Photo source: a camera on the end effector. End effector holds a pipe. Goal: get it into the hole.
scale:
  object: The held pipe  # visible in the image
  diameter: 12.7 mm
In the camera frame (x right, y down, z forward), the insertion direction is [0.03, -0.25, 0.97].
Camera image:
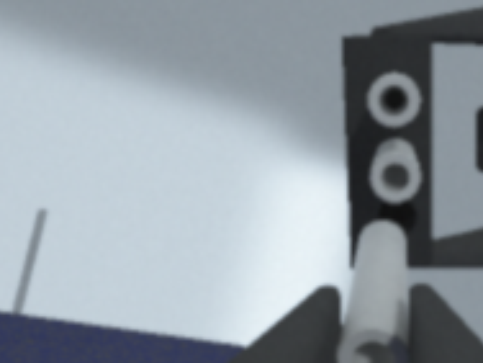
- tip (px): [382, 243]
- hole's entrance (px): [396, 218]
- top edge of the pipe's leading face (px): [382, 221]
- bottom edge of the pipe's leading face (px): [382, 265]
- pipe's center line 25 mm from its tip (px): [379, 276]
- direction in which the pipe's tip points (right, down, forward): [0.04, -0.32, 0.95]
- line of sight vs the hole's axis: 11.0°

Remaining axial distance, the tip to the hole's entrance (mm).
Hard to tell when looking along the axis: probably 29 to 50 mm. A side view would help.
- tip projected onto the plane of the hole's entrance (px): [384, 218]
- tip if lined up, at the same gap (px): [396, 243]

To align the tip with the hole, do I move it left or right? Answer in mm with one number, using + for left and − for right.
-4

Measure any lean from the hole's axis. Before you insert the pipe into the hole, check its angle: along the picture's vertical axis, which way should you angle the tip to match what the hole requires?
Down

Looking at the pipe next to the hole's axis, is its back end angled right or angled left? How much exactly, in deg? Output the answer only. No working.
0.2° left
